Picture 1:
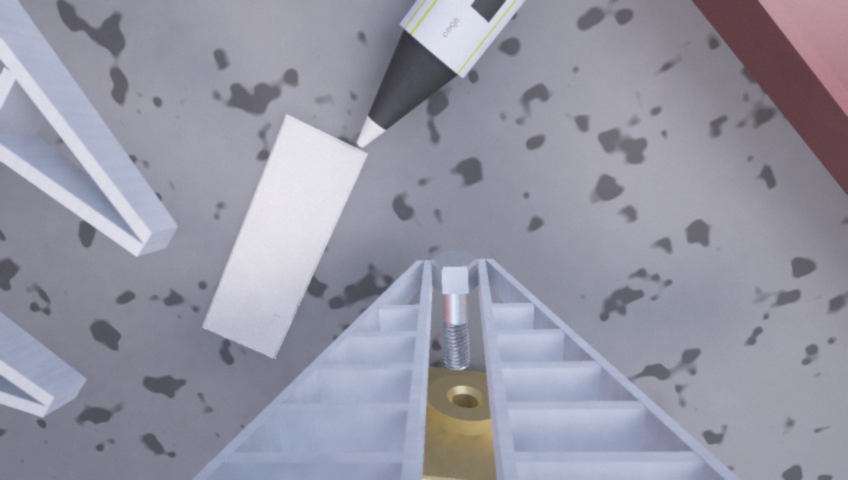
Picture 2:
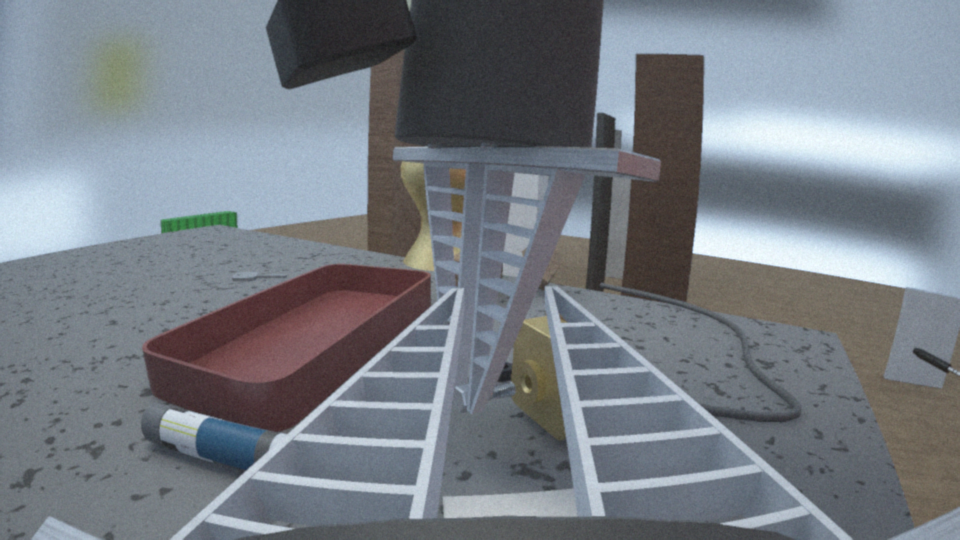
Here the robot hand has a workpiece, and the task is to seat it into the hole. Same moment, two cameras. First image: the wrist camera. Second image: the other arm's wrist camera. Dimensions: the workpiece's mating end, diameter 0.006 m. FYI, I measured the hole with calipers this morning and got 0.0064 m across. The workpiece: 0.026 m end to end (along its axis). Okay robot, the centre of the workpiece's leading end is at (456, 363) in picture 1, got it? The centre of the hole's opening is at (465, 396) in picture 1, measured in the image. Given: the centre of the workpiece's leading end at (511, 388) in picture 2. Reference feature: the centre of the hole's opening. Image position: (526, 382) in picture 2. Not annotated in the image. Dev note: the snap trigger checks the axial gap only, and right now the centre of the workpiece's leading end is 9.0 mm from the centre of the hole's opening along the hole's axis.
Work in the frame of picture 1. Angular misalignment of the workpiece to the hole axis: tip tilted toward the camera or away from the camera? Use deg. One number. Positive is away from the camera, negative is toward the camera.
5

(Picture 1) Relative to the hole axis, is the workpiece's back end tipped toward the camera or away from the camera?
toward

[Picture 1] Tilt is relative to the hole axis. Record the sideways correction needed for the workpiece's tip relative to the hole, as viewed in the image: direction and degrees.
Left, 7°

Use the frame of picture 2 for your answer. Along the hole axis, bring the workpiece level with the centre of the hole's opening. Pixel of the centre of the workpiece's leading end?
(530, 384)

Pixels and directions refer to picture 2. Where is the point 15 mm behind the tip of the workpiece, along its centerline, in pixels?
(482, 395)

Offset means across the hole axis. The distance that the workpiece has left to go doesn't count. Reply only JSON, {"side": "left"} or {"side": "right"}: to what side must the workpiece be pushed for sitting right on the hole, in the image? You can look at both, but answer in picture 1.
{"side": "right"}

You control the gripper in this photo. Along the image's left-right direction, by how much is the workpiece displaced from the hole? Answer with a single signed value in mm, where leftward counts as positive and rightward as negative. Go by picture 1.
+3.0 mm

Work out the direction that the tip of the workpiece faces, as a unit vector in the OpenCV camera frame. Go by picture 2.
[0.82, -0.02, 0.57]

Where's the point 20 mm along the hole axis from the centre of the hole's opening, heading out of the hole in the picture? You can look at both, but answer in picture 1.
(475, 320)

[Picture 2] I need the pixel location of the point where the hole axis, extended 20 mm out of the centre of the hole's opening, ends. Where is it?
(484, 391)

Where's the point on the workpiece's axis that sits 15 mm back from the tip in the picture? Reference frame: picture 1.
(455, 306)

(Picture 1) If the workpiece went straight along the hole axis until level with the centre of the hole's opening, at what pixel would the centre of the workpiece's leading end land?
(452, 396)
